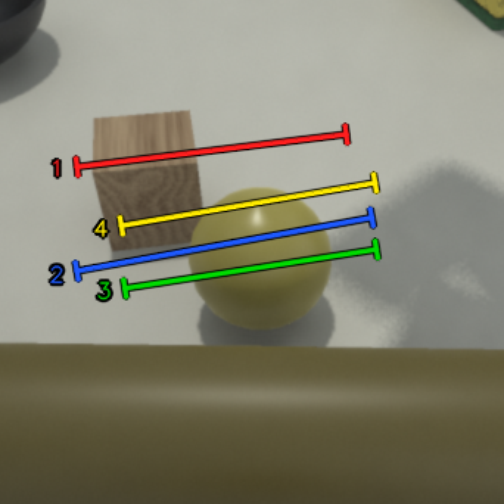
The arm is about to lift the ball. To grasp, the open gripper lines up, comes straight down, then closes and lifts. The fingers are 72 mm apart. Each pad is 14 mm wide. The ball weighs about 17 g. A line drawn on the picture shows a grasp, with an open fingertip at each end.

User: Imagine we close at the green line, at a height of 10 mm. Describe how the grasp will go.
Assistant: It's held firmly, and lifts cleanly.
